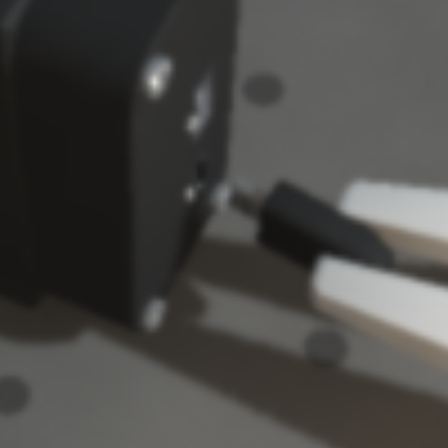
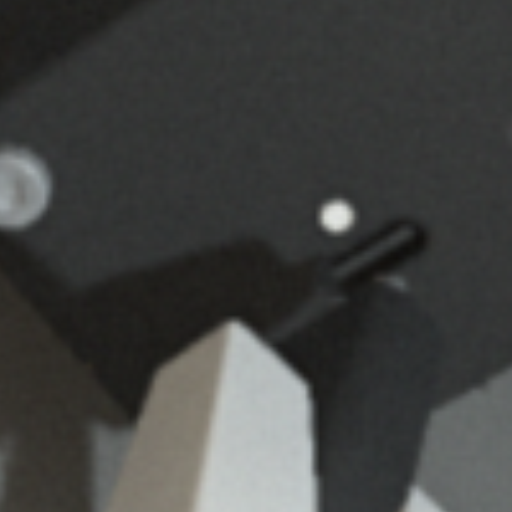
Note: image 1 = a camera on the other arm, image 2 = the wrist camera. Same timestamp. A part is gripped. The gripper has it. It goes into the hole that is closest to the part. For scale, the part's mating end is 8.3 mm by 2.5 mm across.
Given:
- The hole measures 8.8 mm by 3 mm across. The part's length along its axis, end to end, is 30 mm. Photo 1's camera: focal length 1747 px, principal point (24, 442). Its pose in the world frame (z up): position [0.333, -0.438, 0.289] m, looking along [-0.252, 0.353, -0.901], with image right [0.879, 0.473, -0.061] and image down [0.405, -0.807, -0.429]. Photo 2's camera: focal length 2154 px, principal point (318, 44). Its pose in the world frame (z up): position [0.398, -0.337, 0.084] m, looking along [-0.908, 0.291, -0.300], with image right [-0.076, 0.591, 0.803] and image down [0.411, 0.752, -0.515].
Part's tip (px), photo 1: (232, 191)
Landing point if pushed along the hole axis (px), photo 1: (199, 177)
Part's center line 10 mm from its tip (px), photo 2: (332, 385)
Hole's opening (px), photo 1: (199, 175)

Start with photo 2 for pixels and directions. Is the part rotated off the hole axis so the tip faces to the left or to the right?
Right

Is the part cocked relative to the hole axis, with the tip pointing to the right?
Yes
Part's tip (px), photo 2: (357, 310)
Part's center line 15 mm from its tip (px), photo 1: (308, 232)
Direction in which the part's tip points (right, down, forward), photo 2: [0.18, -0.37, 0.91]
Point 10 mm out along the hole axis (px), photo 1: (251, 196)
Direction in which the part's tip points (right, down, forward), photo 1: [-0.83, -0.50, 0.23]

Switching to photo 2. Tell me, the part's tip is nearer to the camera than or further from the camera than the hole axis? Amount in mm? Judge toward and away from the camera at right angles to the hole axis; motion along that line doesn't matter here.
0.5 mm further
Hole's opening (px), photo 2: (372, 258)
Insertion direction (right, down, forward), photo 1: [-0.88, -0.40, 0.25]
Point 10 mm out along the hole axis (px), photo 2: (364, 332)
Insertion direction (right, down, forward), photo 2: [0.08, -0.41, 0.91]
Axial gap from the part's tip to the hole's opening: 6.5 mm

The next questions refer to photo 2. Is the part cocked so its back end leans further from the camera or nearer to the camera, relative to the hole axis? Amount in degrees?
1.6 degrees nearer
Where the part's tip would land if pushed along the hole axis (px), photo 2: (362, 263)

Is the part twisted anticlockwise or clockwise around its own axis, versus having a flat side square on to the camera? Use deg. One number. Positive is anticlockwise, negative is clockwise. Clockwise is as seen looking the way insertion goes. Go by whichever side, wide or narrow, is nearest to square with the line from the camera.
-34.5

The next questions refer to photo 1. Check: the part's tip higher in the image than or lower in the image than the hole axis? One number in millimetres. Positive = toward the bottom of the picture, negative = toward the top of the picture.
0.5
